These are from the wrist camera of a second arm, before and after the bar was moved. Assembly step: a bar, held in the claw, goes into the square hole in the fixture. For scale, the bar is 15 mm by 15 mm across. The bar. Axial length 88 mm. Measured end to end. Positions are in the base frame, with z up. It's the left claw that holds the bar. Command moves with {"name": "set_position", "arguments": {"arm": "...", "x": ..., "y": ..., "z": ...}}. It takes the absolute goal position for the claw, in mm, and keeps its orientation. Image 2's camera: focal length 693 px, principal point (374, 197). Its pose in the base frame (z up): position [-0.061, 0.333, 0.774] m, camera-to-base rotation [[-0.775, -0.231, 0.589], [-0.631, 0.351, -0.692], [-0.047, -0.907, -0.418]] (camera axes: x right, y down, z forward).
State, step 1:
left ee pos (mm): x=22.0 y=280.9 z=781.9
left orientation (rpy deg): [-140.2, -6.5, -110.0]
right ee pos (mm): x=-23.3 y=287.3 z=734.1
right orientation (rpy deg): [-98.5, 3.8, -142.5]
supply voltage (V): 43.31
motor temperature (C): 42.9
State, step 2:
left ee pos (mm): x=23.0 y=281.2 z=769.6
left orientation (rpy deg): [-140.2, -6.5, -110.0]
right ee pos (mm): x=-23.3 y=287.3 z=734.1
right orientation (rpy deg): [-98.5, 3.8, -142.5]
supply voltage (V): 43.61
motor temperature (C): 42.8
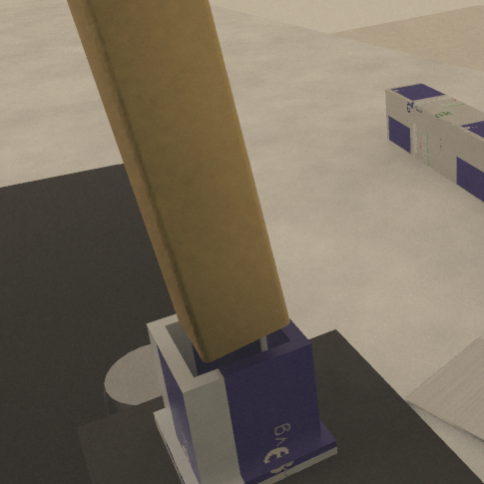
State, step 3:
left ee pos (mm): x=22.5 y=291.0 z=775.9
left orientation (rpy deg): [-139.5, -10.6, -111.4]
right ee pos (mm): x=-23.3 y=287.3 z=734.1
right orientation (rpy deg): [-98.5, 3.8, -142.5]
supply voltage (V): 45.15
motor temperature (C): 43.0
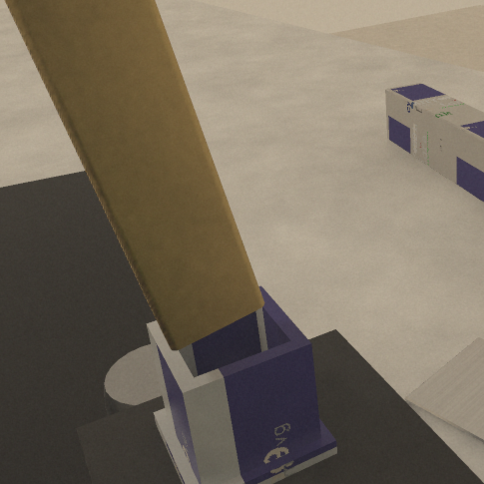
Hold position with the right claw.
{"name": "set_position", "arguments": {"arm": "right", "x": -23.3, "y": 287.3, "z": 734.1}}
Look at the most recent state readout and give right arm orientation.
[-98.5, 3.8, -142.5]
